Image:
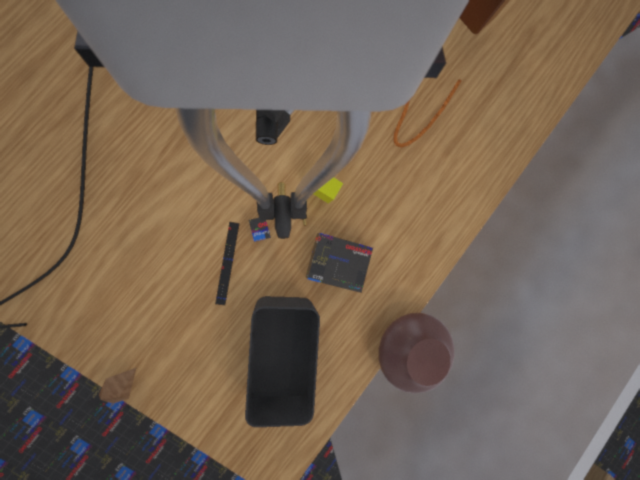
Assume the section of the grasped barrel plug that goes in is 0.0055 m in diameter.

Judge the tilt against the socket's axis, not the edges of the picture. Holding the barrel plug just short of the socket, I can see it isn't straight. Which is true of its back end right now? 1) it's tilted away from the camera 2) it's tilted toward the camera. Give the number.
2

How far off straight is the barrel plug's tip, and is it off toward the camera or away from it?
7.9°, away from the camera

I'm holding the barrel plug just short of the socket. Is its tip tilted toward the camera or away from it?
Away from the camera.

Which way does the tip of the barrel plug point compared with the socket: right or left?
Left

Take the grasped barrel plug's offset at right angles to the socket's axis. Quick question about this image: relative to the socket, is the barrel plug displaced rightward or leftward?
It's displaced rightward.

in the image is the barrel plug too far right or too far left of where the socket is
too far right

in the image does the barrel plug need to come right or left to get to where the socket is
left

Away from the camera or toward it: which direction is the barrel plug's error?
Away from the camera.
